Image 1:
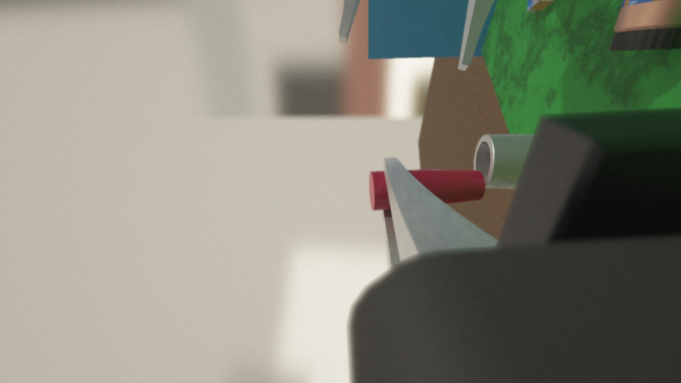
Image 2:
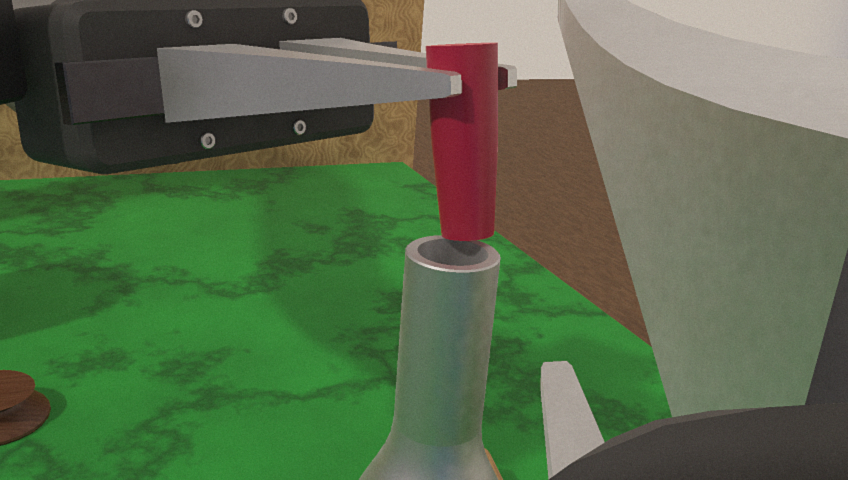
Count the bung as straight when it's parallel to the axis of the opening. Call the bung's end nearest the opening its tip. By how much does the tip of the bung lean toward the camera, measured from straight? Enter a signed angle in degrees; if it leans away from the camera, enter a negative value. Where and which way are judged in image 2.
6°

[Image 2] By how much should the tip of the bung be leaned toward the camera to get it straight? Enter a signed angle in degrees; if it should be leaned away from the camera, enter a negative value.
-6°

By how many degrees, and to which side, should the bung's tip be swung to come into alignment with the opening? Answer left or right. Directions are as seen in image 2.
7 degrees, left

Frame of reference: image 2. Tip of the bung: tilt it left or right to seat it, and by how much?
Left by 7°

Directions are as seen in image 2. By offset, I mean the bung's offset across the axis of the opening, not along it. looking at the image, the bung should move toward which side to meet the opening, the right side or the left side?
the left side

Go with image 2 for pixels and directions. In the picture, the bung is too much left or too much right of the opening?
Too much right

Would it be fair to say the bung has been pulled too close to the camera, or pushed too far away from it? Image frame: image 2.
pushed

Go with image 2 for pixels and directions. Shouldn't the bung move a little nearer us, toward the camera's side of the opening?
Yes
